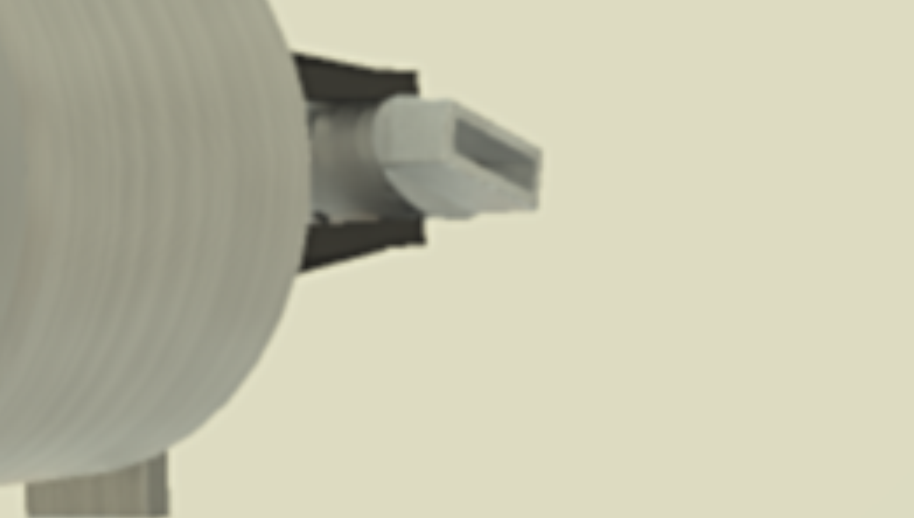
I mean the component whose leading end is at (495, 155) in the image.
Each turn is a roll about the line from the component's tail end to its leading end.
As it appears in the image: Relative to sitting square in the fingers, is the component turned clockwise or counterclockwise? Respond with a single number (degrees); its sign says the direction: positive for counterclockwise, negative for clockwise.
-16
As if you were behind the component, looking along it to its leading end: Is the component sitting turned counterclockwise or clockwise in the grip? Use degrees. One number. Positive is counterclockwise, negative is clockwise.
16
